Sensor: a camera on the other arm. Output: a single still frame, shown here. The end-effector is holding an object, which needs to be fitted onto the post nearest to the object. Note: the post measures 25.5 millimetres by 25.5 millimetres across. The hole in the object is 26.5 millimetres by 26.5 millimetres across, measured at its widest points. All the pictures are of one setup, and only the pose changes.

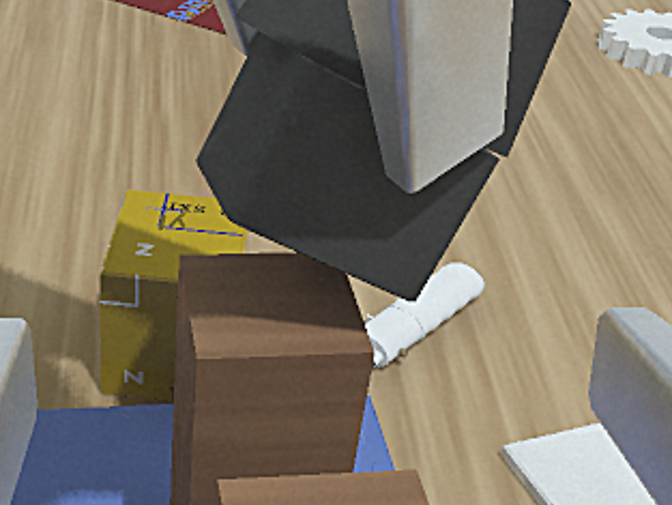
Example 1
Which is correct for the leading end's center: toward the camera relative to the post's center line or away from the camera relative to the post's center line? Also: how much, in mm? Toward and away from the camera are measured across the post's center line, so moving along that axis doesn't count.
Away, 4.2 mm
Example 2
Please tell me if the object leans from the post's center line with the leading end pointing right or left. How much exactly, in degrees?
Left, 22°
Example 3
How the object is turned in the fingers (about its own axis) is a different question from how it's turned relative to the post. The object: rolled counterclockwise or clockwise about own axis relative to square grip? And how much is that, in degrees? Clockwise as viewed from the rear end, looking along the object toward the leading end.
Clockwise, 27°
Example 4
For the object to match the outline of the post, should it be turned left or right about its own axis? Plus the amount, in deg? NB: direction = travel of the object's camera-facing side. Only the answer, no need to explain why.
Right, 1°
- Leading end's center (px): [300, 229]
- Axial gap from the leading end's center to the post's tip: 10.4 mm

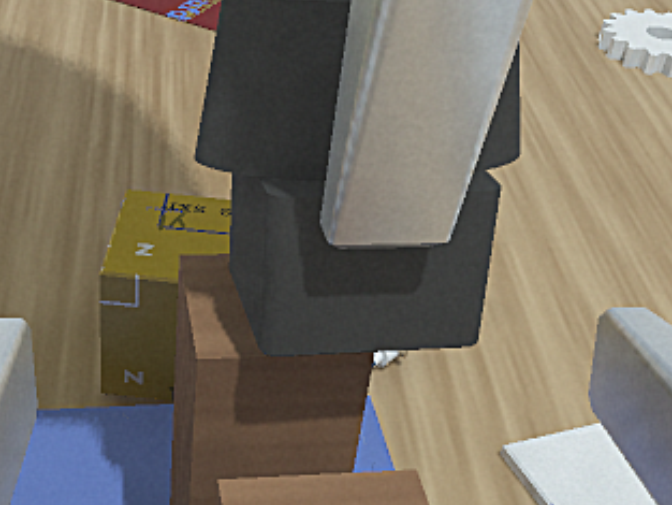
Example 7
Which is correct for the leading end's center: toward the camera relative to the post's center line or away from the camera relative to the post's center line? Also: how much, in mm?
Toward, 2.4 mm
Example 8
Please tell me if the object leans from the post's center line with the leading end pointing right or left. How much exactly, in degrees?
Right, 3°
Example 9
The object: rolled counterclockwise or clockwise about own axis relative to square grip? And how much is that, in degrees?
0°
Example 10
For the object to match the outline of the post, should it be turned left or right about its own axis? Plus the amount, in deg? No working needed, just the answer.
Left, 1°
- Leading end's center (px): [346, 303]
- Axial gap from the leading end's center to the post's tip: 3.1 mm

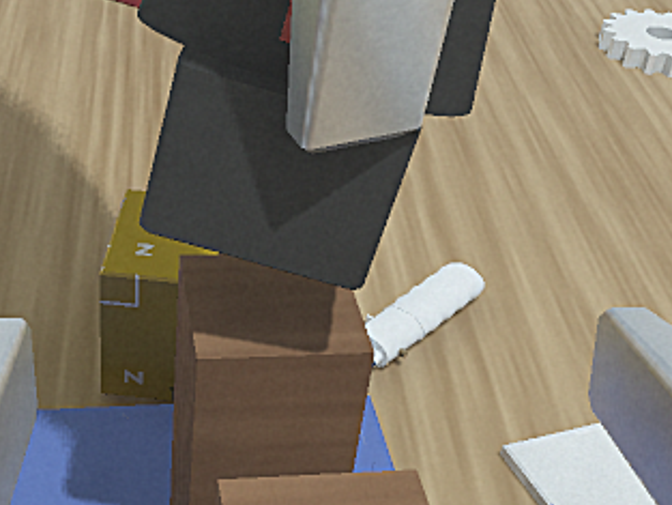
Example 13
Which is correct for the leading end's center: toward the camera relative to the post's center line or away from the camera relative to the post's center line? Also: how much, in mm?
Toward, 1.0 mm
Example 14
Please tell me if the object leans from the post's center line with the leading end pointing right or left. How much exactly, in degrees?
Left, 11°
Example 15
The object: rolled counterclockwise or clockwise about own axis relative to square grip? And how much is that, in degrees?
Clockwise, 28°
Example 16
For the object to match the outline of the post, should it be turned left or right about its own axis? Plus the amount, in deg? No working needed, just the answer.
Right, 15°
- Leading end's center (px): [259, 214]
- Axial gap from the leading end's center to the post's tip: 15.6 mm

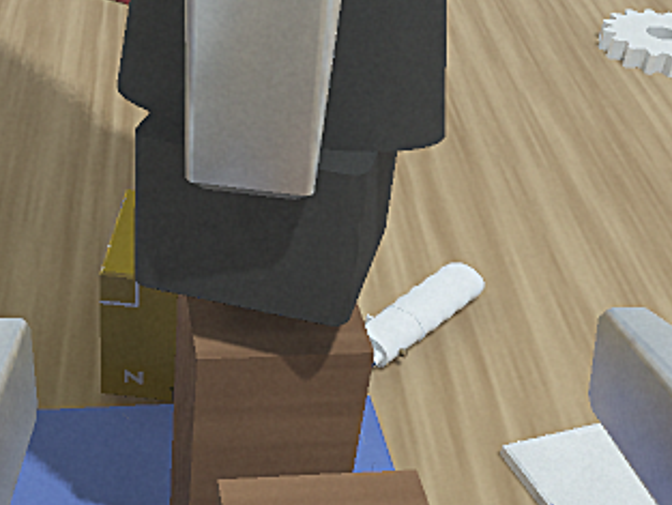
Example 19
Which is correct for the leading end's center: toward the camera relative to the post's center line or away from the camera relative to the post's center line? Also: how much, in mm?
Away, 0.8 mm
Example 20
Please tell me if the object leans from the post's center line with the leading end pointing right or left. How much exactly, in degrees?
Right, 1°
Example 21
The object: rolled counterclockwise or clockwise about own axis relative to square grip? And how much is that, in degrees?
Clockwise, 9°
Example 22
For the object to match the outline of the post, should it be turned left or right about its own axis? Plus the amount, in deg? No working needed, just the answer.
Right, 25°
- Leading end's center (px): [265, 252]
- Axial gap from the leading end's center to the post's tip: 8.1 mm

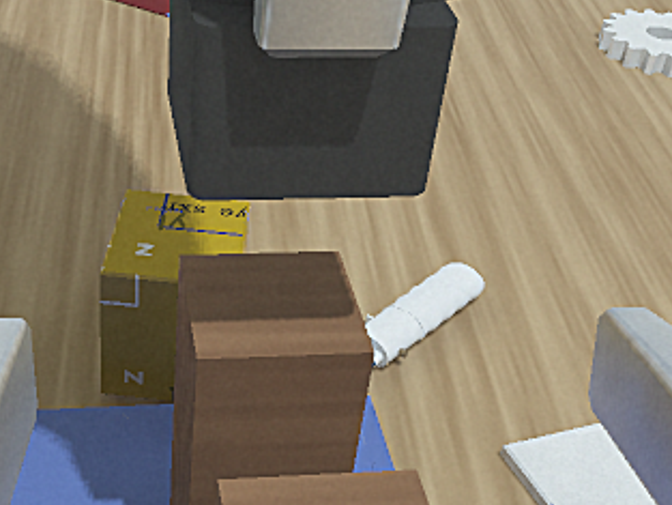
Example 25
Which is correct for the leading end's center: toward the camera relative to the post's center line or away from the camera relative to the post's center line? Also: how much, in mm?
0.0 mm
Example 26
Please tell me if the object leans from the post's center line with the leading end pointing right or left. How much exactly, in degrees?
0°
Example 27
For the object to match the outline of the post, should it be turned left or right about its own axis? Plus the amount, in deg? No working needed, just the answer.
0°
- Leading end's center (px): [289, 139]
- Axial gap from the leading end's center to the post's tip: 27.1 mm

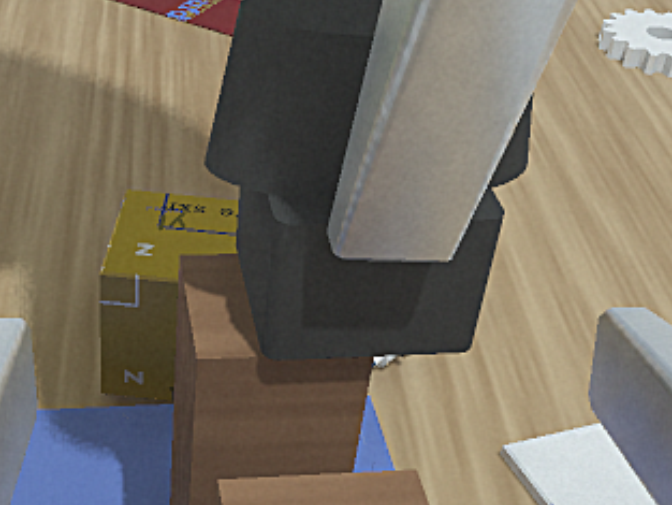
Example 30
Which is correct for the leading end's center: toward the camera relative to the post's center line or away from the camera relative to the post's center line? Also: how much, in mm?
Away, 2.8 mm
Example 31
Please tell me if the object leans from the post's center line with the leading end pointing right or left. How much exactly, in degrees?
0°
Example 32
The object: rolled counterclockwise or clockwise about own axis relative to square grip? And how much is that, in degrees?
0°
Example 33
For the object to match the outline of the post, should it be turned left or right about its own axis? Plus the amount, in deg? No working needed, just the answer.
0°
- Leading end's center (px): [347, 293]
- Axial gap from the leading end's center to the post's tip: 1.2 mm

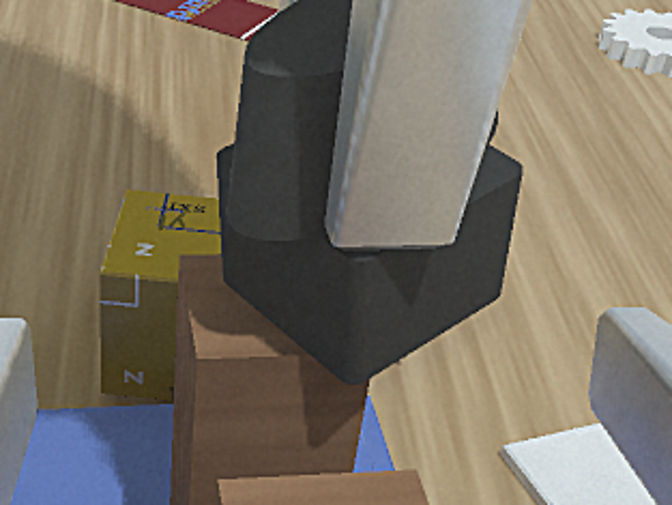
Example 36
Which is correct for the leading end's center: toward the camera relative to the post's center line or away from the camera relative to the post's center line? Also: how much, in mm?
Away, 3.2 mm
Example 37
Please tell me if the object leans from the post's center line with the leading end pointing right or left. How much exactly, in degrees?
Right, 5°
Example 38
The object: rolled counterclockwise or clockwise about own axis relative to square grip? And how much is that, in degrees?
Counterclockwise, 30°
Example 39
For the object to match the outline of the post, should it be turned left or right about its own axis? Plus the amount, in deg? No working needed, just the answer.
Left, 30°
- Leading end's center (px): [359, 285]
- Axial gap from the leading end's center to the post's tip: 2.5 mm

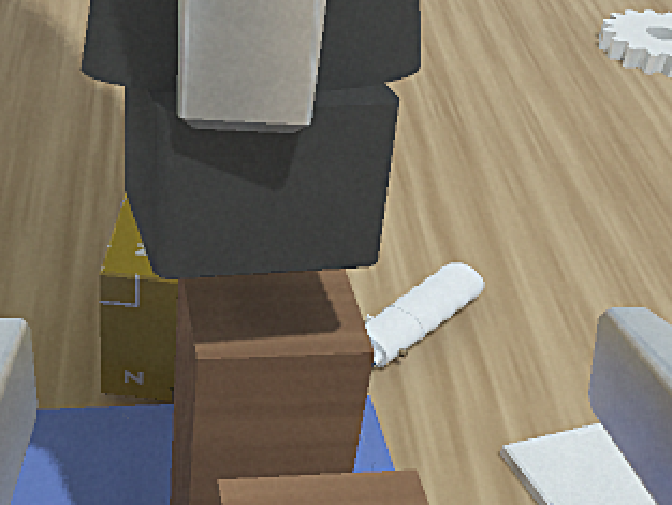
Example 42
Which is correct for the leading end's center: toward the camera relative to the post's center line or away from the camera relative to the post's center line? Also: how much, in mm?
Toward, 1.3 mm
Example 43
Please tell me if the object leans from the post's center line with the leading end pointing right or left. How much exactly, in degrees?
Right, 1°
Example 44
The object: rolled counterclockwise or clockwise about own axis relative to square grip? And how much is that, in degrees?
Counterclockwise, 13°
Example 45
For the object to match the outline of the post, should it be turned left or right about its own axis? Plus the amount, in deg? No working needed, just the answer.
Left, 5°
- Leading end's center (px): [244, 223]
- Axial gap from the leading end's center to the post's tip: 14.1 mm
